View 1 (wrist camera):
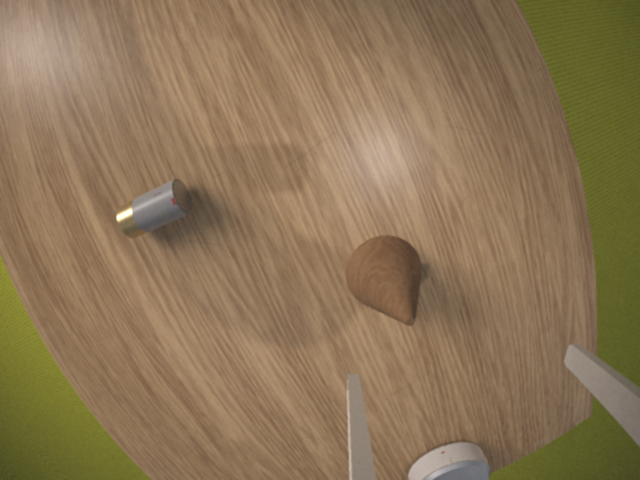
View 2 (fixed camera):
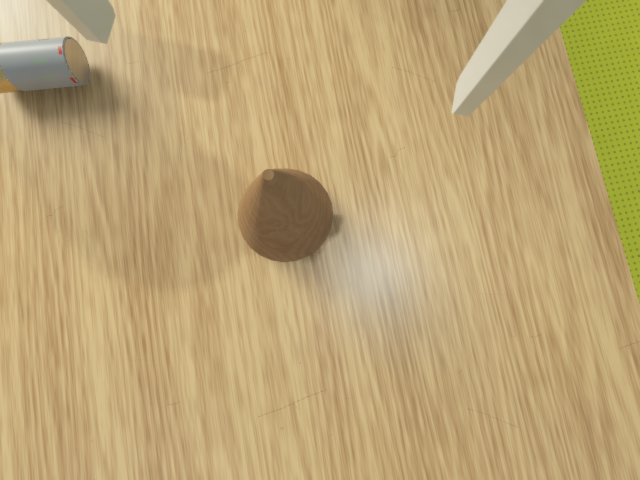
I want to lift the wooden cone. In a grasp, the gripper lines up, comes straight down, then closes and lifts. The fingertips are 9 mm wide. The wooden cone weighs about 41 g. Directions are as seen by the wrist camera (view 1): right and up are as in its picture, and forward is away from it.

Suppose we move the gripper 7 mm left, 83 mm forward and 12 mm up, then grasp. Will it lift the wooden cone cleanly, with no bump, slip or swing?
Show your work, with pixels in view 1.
Open fingertips: (329, 301) and (468, 294)
Their height above the table: 53 mm
Way in: clear.
The fingers overlap it by 24 mm from their tips.
Width at the pads: 19 mm
Once gripped, the pads press on it about 20° from head-on.
Weight: about 41 g
Center of mass: (390, 283), 3 mm horizontally from the middle of where it's gripped
The pads can hold that.
Answer: Yes
